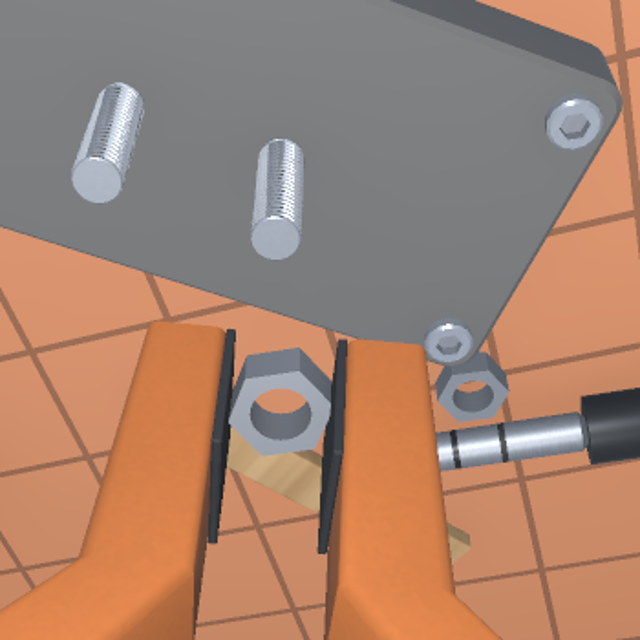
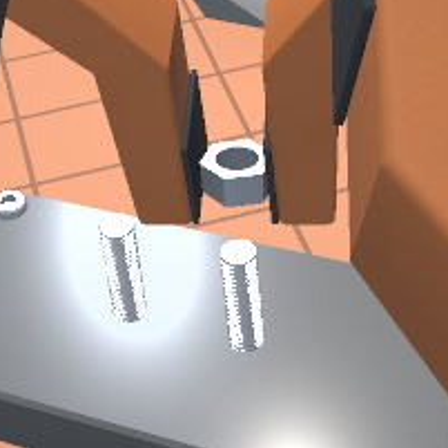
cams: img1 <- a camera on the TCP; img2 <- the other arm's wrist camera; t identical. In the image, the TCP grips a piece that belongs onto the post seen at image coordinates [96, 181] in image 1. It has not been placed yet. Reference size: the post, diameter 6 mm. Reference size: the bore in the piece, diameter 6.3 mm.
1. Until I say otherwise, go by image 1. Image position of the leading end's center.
x=281, y=388
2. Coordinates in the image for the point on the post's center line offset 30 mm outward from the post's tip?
x=46, y=341
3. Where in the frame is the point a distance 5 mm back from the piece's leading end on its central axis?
x=280, y=414
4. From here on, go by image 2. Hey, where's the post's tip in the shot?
x=116, y=225
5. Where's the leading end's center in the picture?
x=238, y=188
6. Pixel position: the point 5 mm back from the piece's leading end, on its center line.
x=237, y=159
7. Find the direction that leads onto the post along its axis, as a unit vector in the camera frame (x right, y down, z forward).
[0.11, 0.85, 0.52]
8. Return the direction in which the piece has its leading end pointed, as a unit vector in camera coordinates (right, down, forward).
[0.07, 0.91, 0.41]
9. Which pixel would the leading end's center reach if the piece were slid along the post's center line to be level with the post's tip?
x=246, y=282
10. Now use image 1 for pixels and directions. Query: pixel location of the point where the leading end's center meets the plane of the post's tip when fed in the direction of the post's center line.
x=286, y=289
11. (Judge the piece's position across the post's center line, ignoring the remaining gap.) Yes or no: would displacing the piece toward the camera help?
Yes
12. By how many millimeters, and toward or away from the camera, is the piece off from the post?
9.5 mm away from the camera.
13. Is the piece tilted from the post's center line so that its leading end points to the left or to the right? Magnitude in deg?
0 deg
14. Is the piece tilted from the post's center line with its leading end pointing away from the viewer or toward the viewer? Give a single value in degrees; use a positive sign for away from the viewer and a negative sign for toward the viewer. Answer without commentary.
7
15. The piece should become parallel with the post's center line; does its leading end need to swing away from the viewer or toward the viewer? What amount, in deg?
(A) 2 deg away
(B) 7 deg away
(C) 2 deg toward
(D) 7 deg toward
D
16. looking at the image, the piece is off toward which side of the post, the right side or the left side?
the right side
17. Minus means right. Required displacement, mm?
23.6 mm
